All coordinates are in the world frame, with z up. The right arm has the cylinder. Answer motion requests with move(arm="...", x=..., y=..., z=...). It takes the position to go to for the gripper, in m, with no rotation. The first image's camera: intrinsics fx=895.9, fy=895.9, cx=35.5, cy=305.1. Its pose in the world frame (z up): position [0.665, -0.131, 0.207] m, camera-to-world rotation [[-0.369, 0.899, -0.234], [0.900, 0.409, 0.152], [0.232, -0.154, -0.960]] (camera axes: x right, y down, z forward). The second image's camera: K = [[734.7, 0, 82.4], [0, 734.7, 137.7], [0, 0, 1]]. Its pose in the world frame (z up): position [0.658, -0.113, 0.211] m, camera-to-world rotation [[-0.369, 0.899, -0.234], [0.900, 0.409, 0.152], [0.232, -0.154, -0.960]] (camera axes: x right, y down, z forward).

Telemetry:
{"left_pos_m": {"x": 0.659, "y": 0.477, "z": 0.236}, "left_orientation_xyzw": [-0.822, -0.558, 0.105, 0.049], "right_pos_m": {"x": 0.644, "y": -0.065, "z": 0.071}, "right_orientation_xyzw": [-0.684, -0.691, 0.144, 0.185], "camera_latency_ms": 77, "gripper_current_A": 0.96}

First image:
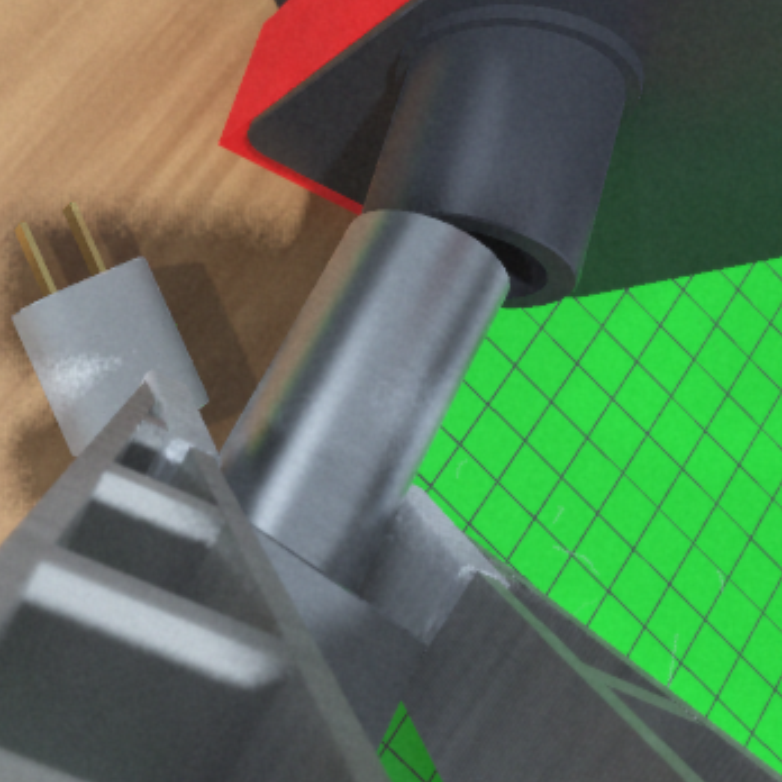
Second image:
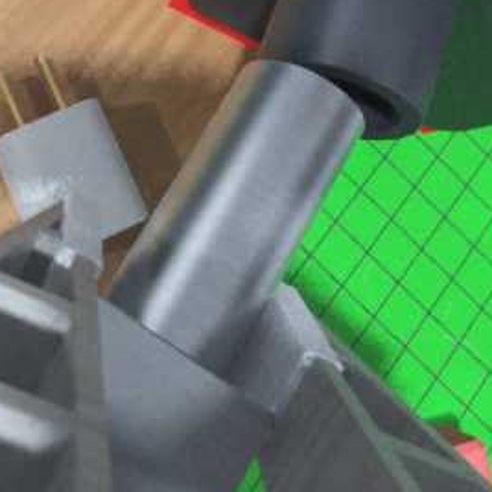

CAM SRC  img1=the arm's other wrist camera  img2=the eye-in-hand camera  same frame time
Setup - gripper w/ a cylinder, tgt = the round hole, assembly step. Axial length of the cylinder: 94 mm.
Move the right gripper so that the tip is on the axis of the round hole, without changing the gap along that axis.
move(arm="right", x=0.644, y=-0.057, z=0.068)

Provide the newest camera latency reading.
77 ms
